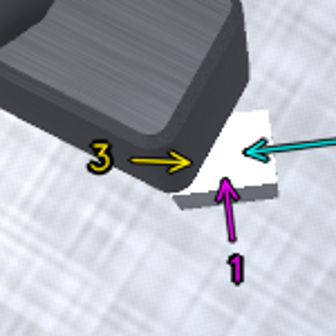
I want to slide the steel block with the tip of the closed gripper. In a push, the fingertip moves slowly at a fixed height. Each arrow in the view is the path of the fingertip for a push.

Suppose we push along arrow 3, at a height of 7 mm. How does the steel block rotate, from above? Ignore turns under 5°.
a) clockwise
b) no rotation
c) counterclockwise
b

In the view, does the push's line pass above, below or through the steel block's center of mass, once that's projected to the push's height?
Through it

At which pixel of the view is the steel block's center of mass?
[222, 161]

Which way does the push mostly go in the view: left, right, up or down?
right

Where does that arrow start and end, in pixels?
From [132, 160] to [188, 162]
